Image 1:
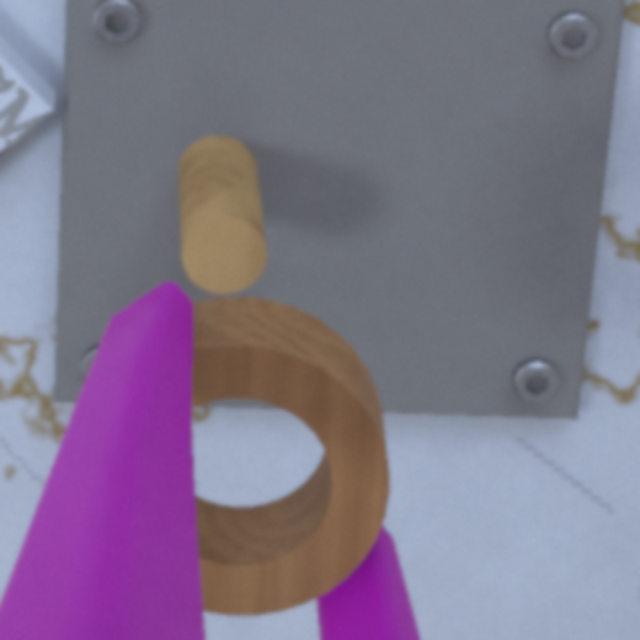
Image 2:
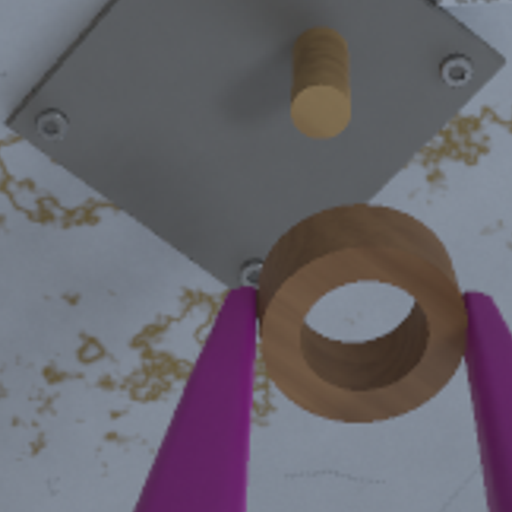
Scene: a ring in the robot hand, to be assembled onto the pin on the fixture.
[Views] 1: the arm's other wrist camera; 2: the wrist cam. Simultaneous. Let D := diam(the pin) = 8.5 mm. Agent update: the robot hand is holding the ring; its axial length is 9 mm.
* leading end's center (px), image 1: (239, 426)
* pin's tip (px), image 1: (224, 255)
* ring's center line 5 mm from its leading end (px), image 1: (239, 456)
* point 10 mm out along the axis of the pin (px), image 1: (228, 304)
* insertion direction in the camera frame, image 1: [0.00, -0.32, 0.95]
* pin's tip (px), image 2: (320, 112)
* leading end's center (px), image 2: (355, 289)
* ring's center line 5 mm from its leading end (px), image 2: (360, 314)
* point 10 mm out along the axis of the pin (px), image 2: (321, 147)
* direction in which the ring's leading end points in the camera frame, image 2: [-0.05, -0.37, 0.93]
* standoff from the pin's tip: 40 mm
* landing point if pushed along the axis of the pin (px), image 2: (349, 129)
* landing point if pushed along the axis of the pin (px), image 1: (221, 211)
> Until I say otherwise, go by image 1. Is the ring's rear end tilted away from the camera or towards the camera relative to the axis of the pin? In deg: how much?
towards, 4.1°
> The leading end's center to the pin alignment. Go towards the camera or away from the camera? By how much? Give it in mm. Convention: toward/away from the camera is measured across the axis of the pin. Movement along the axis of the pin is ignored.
away, 5 mm
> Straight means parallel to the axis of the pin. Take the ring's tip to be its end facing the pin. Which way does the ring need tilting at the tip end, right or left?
Left
